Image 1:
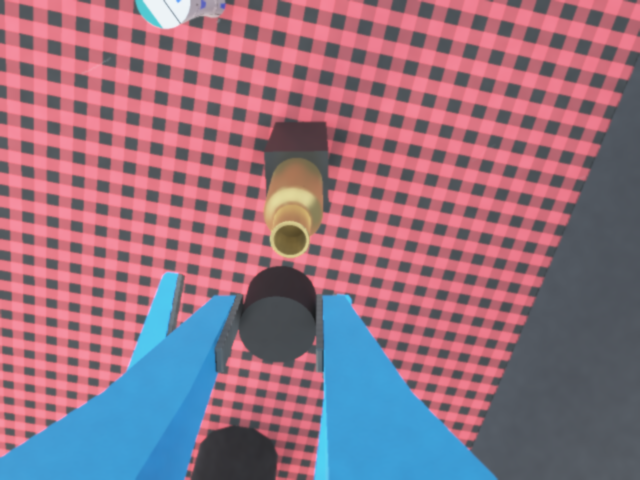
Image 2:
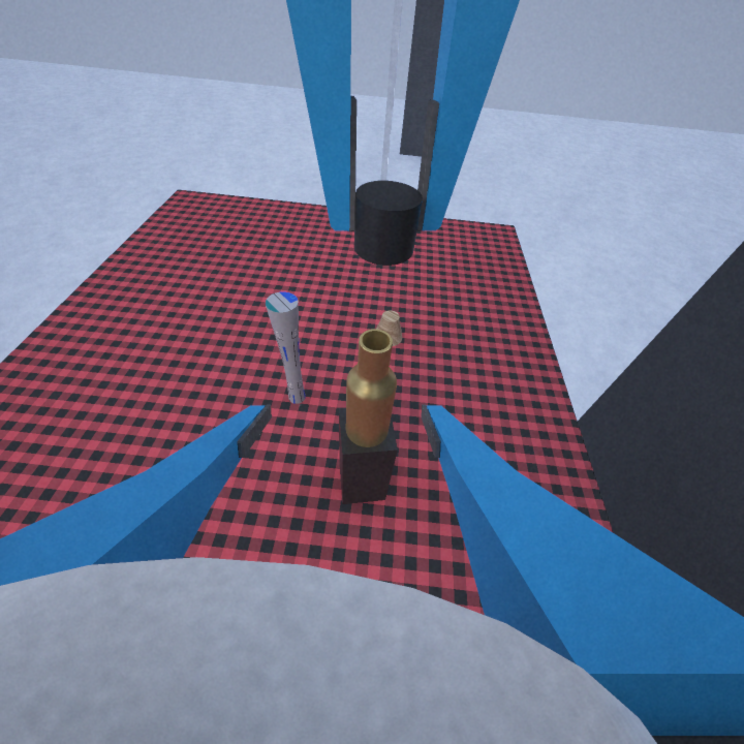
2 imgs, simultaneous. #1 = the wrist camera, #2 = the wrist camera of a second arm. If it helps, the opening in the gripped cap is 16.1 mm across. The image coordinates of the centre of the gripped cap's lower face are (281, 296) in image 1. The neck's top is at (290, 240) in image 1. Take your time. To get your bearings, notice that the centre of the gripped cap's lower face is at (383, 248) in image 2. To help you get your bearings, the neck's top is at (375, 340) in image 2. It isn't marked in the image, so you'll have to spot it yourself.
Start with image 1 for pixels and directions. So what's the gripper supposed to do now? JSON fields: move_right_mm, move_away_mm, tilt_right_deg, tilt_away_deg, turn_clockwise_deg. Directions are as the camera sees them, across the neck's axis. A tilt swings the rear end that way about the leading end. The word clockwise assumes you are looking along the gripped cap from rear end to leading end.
{"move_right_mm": 0.4, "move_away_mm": 0.5, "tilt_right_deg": 0, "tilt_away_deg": 0, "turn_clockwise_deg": 0}
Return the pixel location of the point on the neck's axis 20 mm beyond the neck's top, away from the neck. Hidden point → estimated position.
(287, 264)
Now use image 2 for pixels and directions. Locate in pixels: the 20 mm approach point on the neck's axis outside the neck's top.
(379, 302)
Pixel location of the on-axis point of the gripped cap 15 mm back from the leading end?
(388, 203)
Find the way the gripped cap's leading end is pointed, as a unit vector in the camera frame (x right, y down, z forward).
[-0.07, 0.64, 0.76]
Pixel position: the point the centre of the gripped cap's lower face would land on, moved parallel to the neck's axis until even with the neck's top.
(374, 339)
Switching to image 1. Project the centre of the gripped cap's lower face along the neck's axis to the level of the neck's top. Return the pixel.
(288, 238)
